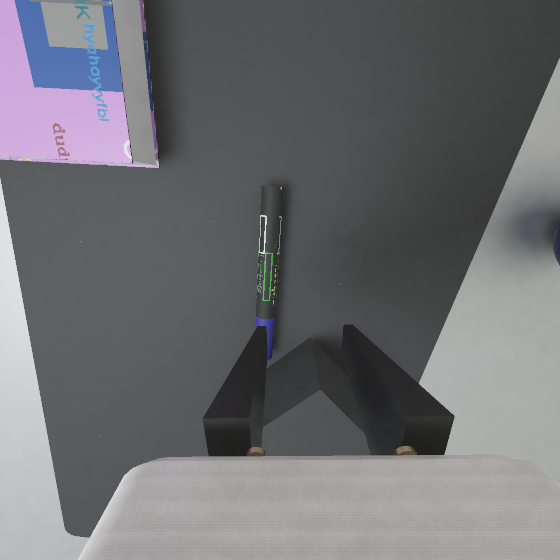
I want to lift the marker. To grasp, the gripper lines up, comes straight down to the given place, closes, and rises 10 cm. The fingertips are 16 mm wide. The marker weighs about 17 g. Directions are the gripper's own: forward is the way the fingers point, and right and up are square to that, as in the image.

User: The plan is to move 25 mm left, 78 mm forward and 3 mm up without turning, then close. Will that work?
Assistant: Yes.

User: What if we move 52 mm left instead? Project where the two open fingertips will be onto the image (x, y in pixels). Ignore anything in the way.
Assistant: (165, 340) and (239, 339)

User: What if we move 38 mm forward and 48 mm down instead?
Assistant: (272, 367) and (326, 367)
